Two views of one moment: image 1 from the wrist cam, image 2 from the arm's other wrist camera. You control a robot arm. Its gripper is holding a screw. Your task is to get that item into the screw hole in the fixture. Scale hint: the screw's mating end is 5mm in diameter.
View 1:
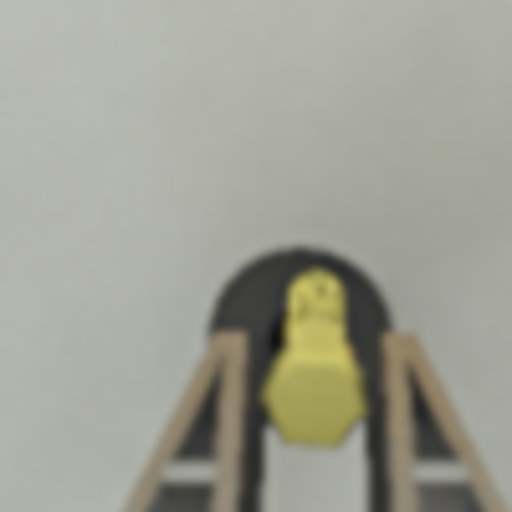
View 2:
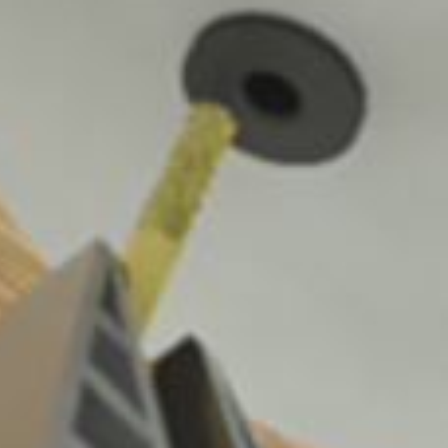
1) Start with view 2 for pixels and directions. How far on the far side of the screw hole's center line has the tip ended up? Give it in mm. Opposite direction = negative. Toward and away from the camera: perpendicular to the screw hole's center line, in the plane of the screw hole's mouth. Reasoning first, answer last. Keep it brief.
View 2: tip at (211, 119), screw hole at (268, 98)
View 1: tip at (315, 295), screw hole at (300, 343)
Let g be the gap along the axis, d the offset away from view 2's camera, and s the offset to the right in view 2
s ≈ -4.5 mm
In view 2 it looks 4.4 mm out along the axis: 0.74 g + 0.68 d + 0.02 s = 4.4
In view 1 it looks -4.9 mm out along the axis: 0.3 g - 0.78 d + 0.55 s = -4.9
Solving: g = 2.4 mm, d = 4.0 mm
Answer: 4.0

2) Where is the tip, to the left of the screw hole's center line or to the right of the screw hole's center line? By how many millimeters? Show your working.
Tip at (211, 119), screw hole at (268, 98)
Gap along the axis ≈ 2.4 mm
Pushed straight in, it lands at (218, 103)
Its miss has a component of 43.7 px to the left
Scale that way ≈ 9.75 px/mm
Offset = 43.7 / 9.75 = 4.5 mm
Answer: left, 4.5 mm

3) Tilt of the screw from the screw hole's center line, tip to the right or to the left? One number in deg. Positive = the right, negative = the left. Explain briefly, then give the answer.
Tip at (211, 119)
20 mm back along its center line: (141, 272)
If it were straight, that would be at (141, 272)
The difference has a component of 0.0 px to the right
At about 11.05 px/mm, that's 0.0 / 11.05 = 0.0 mm
Its tail end leans asin(0.0 / 20) = 0° that way
Answer: 0

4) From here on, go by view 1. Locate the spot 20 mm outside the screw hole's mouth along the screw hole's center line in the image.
(298, 409)

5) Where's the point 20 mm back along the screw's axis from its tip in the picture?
(315, 356)

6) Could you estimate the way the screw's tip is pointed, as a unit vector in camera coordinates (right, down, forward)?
[0.00, -0.20, 0.98]

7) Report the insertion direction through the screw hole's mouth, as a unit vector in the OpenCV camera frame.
[0.00, -0.20, 0.98]

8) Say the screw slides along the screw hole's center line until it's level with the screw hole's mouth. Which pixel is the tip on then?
(315, 289)
